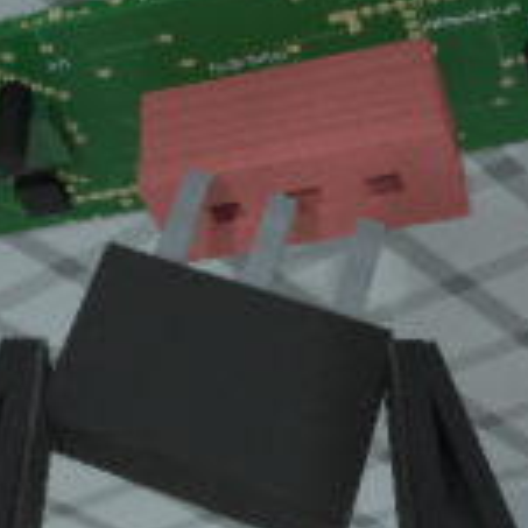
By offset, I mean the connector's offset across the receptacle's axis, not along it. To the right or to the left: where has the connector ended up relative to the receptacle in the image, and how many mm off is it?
To the left, 2 mm
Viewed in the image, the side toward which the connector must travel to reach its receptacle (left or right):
Right
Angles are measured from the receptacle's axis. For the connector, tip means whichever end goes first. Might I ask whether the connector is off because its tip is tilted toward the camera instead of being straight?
Yes
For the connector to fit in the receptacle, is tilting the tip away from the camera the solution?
Yes
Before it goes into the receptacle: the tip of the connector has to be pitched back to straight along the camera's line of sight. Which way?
Away from the lens
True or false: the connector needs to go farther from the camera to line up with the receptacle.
True
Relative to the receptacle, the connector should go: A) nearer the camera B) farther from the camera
B
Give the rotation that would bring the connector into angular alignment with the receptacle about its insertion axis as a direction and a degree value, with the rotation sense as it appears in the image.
anticlockwise 14 deg
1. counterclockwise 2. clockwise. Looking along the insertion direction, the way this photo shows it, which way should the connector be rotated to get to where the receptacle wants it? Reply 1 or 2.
1
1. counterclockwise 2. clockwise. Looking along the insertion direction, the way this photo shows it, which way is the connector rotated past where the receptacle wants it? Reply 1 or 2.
2
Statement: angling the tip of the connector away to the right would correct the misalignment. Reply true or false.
false
